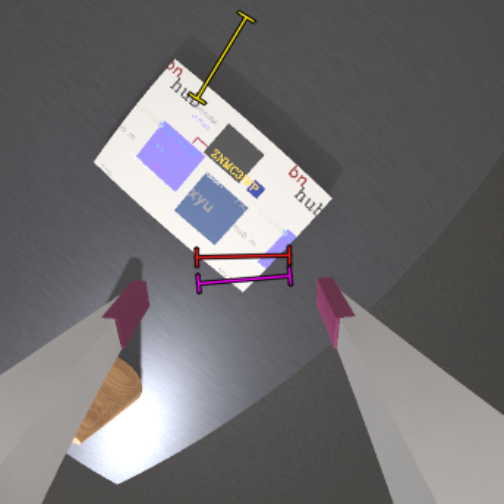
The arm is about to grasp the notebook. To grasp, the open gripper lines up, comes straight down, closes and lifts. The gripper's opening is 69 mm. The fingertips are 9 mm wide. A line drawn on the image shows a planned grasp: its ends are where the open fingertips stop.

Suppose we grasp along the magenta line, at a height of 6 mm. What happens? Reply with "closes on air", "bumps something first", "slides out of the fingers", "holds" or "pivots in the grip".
slides out of the fingers
